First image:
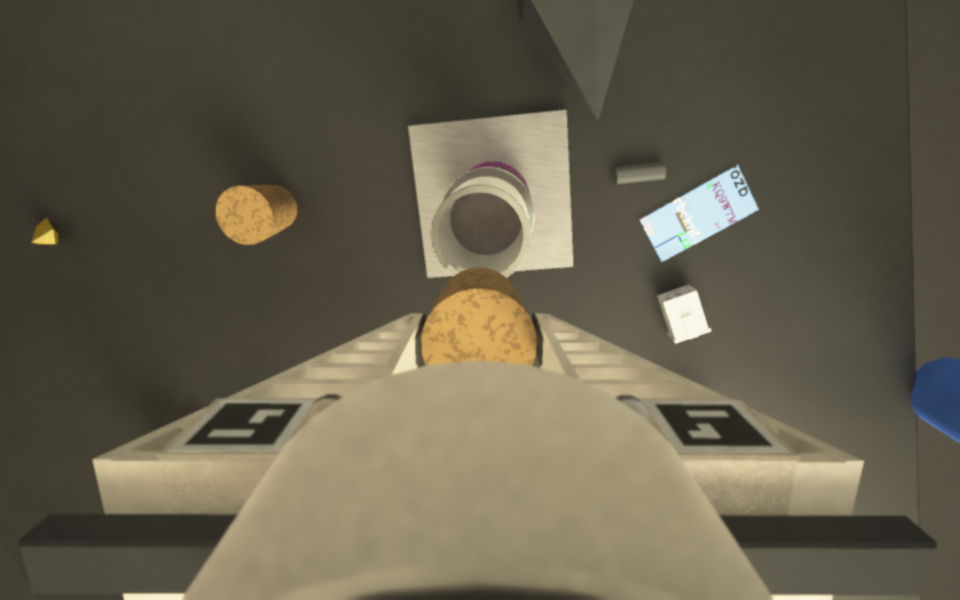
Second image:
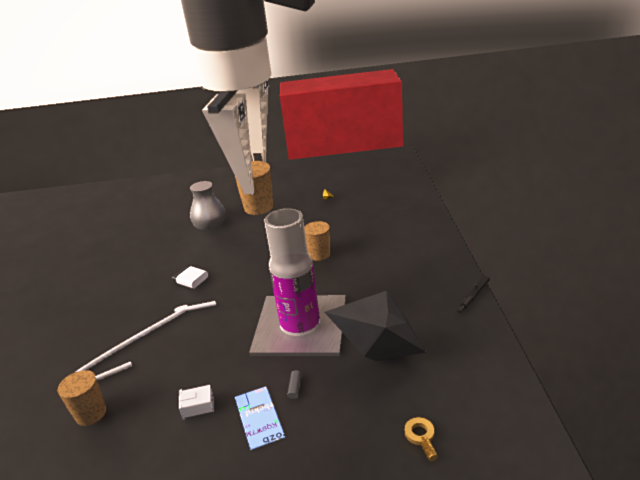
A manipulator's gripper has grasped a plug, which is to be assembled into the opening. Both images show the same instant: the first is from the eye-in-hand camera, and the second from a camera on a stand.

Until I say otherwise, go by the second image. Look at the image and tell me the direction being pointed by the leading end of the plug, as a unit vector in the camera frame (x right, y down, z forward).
[0.09, 0.81, 0.58]
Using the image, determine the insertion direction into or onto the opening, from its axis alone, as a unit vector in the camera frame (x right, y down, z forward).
[0.10, 0.85, 0.52]
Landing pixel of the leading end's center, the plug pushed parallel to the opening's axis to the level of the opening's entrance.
[260, 217]
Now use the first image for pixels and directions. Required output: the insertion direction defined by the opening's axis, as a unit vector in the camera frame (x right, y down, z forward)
[0.06, -0.29, 0.95]
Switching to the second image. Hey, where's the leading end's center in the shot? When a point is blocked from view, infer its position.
[258, 206]
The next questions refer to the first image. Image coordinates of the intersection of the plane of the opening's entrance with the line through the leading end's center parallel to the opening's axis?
[481, 295]
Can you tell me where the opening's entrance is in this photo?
[480, 236]
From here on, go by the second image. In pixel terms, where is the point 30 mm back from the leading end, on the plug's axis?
[253, 179]
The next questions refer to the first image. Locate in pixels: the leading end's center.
[479, 304]
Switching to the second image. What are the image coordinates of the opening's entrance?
[283, 217]
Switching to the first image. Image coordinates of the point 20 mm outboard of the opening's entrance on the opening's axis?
[476, 246]
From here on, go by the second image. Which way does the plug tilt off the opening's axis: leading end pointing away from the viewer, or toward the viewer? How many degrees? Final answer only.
away, 4°
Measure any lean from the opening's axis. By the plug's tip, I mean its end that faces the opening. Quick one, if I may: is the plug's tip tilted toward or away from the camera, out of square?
Away
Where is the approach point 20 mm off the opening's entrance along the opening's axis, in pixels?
[280, 199]
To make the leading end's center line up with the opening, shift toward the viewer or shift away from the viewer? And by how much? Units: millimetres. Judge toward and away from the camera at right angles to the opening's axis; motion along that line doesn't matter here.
toward, 7.7 mm
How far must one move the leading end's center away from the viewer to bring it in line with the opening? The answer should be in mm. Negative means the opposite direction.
-7.7
